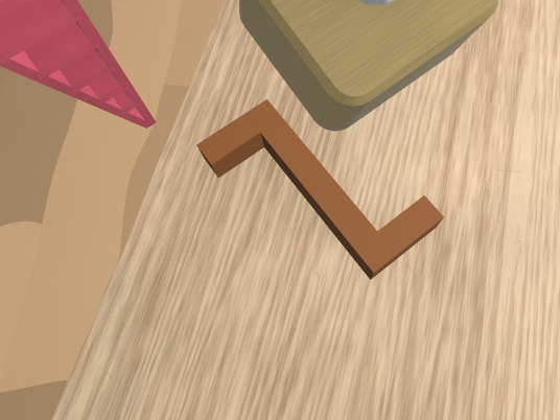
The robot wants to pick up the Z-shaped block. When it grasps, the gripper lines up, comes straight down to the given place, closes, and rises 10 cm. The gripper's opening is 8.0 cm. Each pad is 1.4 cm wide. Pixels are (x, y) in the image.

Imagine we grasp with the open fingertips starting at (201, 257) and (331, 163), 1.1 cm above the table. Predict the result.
It's held firmly, and lifts cleanly.
